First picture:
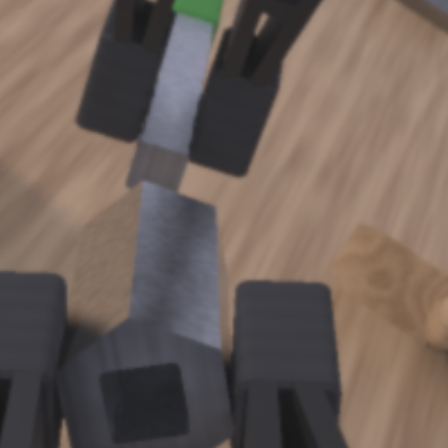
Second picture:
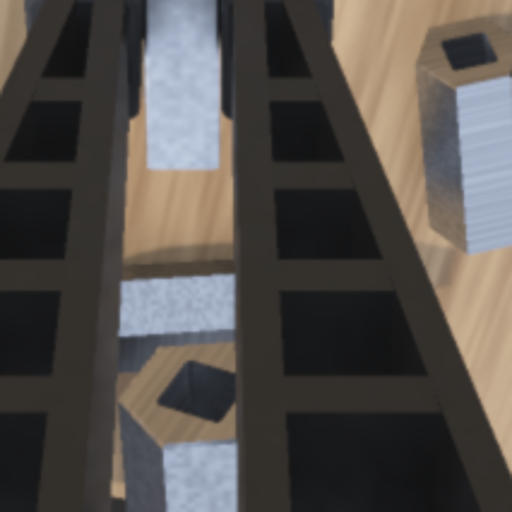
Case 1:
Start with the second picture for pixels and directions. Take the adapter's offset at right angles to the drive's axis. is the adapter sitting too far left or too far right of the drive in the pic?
too far right
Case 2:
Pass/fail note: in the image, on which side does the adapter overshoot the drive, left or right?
Right
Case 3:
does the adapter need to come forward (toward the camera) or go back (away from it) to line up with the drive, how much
back, 2 mm
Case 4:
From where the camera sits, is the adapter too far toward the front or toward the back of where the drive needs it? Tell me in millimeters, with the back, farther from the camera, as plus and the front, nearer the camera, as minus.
-2 mm
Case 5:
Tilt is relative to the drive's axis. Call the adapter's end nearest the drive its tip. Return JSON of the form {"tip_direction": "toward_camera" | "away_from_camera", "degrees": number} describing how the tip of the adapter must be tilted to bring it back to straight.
{"tip_direction": "toward_camera", "degrees": 4}
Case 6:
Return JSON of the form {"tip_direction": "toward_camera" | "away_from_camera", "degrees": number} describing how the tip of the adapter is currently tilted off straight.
{"tip_direction": "away_from_camera", "degrees": 4}
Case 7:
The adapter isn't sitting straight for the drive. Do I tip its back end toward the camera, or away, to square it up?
Away
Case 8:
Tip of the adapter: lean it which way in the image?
Right
